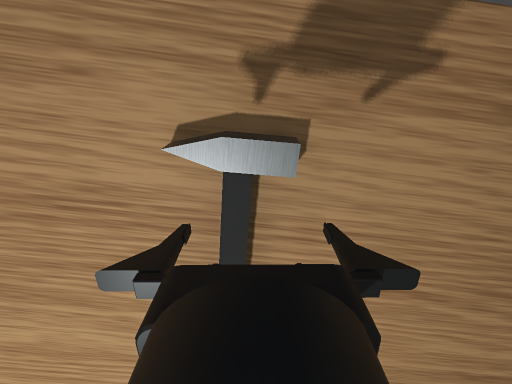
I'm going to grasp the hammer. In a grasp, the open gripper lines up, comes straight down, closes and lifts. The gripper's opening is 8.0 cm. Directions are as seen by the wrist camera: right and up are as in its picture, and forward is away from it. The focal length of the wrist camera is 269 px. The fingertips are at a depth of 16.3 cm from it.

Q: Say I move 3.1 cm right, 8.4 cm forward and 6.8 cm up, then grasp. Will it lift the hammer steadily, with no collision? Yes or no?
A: No

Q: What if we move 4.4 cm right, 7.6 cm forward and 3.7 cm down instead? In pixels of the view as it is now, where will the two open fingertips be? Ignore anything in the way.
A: (261, 257) and (351, 257)

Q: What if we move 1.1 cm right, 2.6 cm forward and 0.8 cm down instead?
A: (215, 233) and (329, 233)

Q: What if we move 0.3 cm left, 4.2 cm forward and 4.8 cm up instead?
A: (200, 157) and (305, 156)

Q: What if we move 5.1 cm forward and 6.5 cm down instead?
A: (206, 300) and (307, 300)

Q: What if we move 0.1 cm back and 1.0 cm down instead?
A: (190, 245) and (323, 244)

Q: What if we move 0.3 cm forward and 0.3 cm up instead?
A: (192, 221) and (322, 221)

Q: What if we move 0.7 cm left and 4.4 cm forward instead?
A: (195, 220) and (299, 219)

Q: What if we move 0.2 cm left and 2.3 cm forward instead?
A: (196, 223) and (312, 222)
